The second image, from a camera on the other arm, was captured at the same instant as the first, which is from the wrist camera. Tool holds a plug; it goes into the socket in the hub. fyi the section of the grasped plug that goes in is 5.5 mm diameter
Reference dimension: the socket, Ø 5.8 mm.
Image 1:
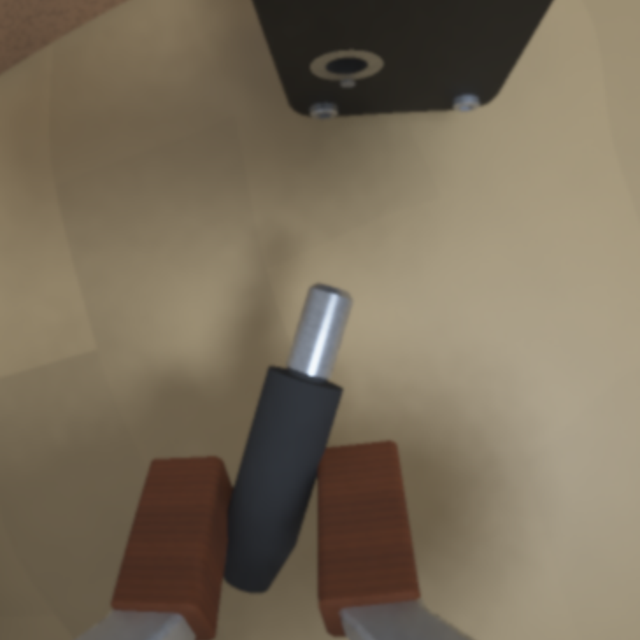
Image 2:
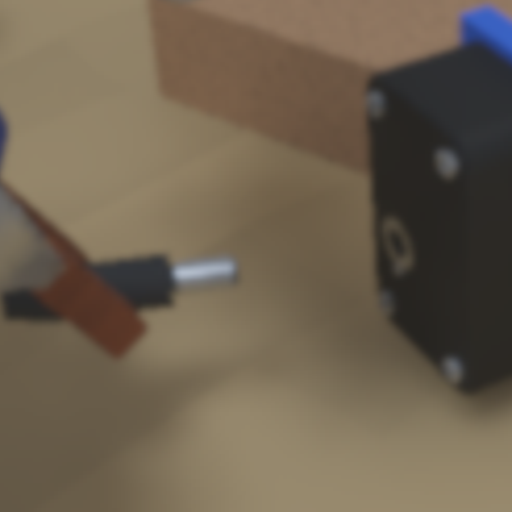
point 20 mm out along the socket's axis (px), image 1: (356, 212)
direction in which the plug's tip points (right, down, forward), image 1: [0.29, -0.95, 0.12]
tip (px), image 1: (333, 287)
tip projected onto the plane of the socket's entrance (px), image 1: (320, 53)
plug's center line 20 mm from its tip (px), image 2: (116, 286)
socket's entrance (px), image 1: (346, 65)
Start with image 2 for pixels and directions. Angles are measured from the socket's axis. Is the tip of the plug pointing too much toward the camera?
Yes
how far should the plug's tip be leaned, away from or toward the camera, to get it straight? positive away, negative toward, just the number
+16°
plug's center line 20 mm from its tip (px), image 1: (284, 449)
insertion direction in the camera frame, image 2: [0.84, -0.29, 0.46]
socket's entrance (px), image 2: (397, 243)
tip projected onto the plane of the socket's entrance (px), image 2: (387, 215)
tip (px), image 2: (237, 270)
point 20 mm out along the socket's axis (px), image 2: (297, 281)
